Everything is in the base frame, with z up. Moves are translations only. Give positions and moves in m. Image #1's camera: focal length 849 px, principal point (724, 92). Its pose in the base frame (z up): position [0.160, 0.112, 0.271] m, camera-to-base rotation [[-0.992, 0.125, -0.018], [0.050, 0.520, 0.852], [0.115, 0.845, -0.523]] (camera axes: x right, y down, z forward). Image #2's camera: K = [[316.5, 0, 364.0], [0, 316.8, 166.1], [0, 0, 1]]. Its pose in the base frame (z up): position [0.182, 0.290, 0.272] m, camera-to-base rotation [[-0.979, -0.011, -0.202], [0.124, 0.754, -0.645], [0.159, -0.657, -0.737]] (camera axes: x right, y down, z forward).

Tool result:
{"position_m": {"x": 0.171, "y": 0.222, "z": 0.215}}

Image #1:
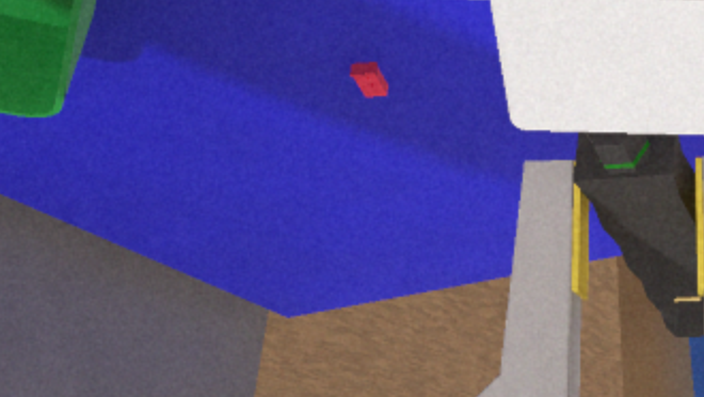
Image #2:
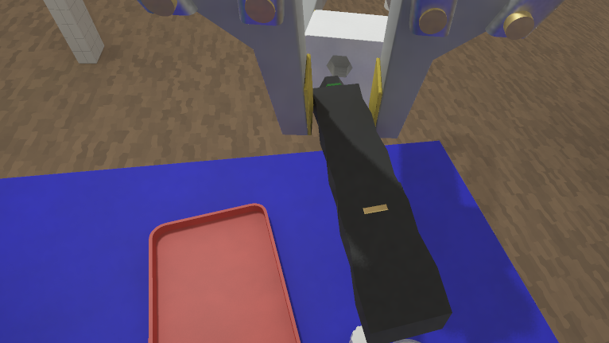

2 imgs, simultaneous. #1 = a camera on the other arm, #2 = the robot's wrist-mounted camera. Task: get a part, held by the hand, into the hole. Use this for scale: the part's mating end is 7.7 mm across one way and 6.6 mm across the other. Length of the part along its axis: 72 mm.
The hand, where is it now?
{"x": 0.171, "y": 0.222, "z": 0.215}
